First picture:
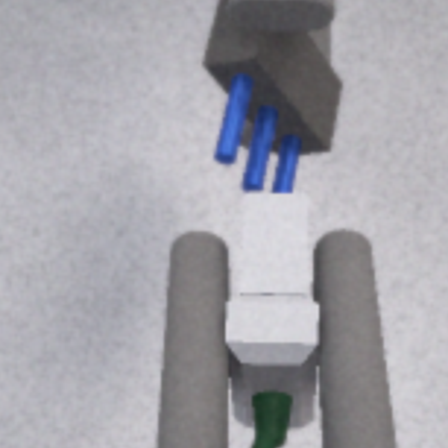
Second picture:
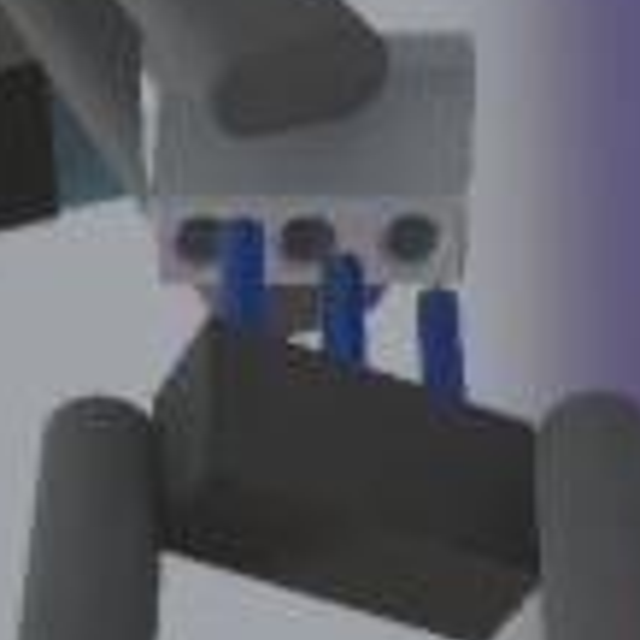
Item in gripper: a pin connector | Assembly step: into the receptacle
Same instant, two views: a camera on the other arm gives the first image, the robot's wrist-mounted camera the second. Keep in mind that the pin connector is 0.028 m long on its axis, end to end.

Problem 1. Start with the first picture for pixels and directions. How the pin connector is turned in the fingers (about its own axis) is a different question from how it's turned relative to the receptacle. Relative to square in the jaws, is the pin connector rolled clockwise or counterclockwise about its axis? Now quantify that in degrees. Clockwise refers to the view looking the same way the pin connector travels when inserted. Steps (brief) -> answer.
Across its leading end, its midline runs from x=243, y=190 to x=260, y=187
Square in the fingers, that would run from x=241, y=187 to x=261, y=190
So it's rolled about 27° clockwise
Answer: 27 degrees clockwise

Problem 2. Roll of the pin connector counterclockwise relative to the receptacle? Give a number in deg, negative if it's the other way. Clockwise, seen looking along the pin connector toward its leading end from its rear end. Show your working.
Across its leading end, its midline runs from x=243, y=190 to x=260, y=187
Matched to the receptacle, that would run from x=241, y=187 to x=261, y=190
So it's rolled about 27° clockwise
Answer: -27

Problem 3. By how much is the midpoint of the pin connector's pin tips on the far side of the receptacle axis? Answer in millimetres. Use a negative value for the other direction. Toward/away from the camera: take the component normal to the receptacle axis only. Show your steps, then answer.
The first picture: leading end at x=251, y=189, receptacle at x=277, y=234
The second picture: leading end at x=341, y=266, receptacle at x=309, y=243
Let g be the gap along the axis, d the offset away from the first picture's camera, and s the offset to the right in the first picture
s ≈ -4.0 mm
In the first picture it looks 6.5 mm out along the axis: 0.88 g - 0.47 d - 0.01 s = 6.5
In the second picture it looks 2.3 mm across the axis (right is positive): 1.0 d + 0.04 s = 2.3
Solving: g = 8.7 mm, d = 2.5 mm
Answer: 2.5

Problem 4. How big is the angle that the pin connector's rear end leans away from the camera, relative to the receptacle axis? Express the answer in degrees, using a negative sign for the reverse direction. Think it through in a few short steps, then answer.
Leading end at x=251, y=189
20 mm back along its center line: x=275, y=77
If it were straight, that would be at x=256, y=75
The difference has a component of 0.3 px farther from the camera
At about 3.81 px/mm, that's 0.3 / 3.81 = 0.1 mm
Its rear end leans asin(0.1 / 20) = 0° that way
Answer: 0

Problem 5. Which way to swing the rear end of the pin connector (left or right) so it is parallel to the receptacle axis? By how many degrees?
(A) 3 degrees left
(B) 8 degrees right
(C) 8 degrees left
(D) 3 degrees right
C

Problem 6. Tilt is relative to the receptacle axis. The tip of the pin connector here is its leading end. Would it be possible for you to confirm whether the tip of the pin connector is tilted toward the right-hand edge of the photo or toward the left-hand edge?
It is tilted toward the left-hand edge.
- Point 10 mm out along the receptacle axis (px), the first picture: x=279, y=173
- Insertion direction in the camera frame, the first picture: [-0.03, 0.86, -0.50]
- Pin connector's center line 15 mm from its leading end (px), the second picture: x=346, y=419
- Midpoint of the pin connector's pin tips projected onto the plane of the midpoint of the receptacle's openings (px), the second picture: x=339, y=199
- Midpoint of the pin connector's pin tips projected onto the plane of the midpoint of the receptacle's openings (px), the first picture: x=249, y=242

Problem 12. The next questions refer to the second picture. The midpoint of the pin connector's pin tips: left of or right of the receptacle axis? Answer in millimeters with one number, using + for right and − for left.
2.4

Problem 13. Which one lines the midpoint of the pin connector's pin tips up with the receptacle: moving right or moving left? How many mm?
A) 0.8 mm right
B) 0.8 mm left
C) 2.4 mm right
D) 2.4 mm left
D
